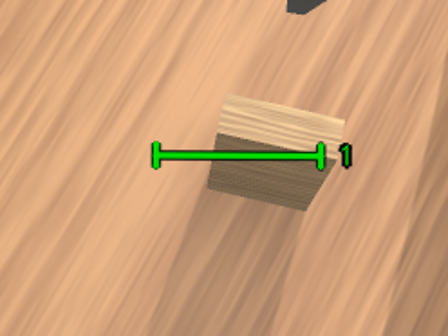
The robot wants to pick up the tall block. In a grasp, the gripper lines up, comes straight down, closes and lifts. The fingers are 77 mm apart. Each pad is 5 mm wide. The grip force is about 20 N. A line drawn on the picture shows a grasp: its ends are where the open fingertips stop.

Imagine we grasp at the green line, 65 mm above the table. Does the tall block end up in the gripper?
No
